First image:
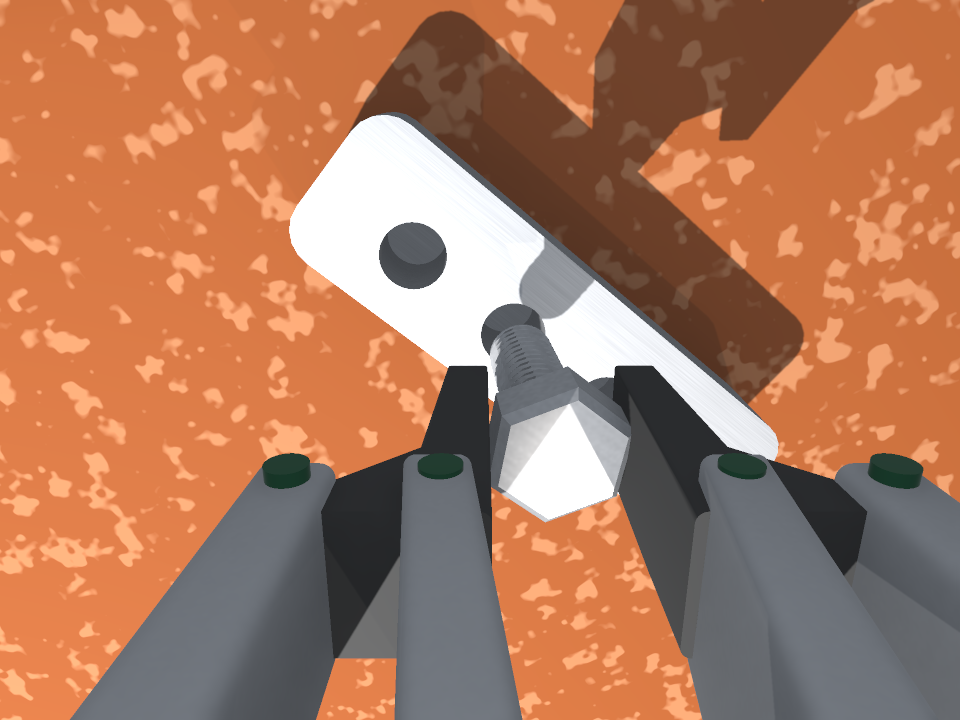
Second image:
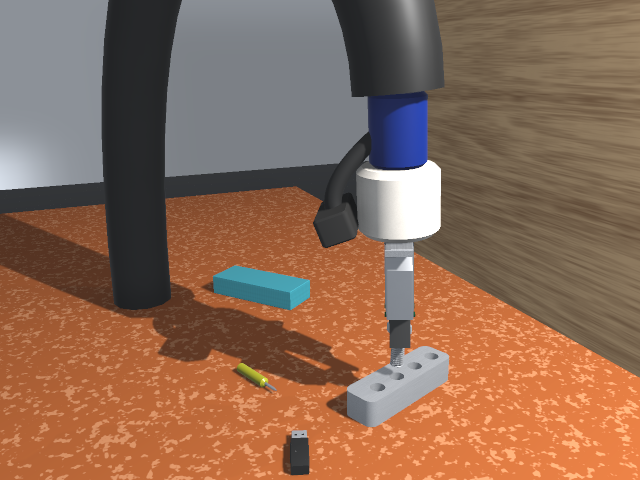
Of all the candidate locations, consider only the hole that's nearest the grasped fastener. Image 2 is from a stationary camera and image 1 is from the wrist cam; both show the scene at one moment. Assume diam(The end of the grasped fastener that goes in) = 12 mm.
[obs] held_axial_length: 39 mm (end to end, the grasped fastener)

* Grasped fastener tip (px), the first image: [520, 352]
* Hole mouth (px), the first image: [513, 334]
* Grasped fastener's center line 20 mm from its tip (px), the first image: [539, 400]
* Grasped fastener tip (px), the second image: [396, 364]
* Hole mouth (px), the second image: [396, 376]
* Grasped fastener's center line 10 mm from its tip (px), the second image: [397, 353]
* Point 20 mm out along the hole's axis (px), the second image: [397, 355]
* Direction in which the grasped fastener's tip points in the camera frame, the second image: [-0.04, 0.97, 0.24]
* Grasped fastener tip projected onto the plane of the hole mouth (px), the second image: [396, 375]
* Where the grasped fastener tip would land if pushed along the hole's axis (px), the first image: [514, 333]

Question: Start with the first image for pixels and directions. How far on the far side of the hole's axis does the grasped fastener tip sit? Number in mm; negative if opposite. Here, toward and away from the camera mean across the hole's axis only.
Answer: -0.2

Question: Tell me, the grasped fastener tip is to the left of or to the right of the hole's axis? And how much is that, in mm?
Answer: Right, 0.4 mm

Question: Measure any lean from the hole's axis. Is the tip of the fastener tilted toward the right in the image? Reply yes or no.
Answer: no

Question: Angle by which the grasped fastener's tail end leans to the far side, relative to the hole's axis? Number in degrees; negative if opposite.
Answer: 3

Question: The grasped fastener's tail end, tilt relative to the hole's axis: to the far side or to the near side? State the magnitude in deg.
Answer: Far side, 3°
